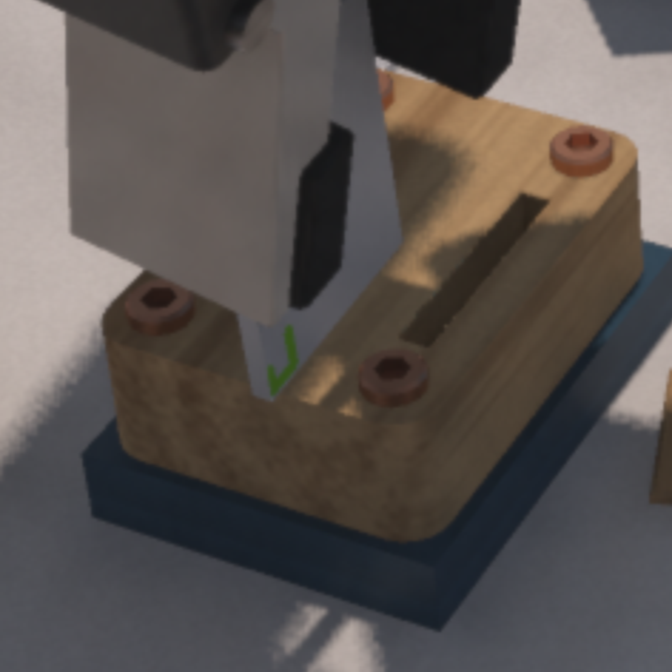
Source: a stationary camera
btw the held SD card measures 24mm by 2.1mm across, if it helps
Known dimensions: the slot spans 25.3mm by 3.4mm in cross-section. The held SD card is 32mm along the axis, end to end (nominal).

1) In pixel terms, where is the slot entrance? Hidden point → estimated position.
(476, 266)
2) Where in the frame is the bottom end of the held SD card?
(330, 318)
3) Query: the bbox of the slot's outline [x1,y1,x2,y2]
[397, 191, 550, 346]
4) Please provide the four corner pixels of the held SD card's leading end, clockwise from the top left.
(384, 238), (403, 243), (272, 403), (253, 397)
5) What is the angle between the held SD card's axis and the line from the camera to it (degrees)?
49°
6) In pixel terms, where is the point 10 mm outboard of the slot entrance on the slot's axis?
(469, 187)
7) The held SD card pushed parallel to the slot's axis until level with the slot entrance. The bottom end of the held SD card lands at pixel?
(338, 388)
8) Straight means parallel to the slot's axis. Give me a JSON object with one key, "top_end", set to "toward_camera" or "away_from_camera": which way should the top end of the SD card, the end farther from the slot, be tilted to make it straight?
{"top_end": "away_from_camera"}
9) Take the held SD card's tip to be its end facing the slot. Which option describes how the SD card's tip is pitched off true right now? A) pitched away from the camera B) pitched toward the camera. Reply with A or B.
A
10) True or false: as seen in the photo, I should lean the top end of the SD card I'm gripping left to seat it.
False
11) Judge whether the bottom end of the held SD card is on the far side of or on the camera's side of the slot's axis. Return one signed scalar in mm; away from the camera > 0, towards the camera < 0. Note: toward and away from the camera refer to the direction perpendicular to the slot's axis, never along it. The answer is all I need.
-16.3
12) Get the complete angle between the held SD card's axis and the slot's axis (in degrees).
3°
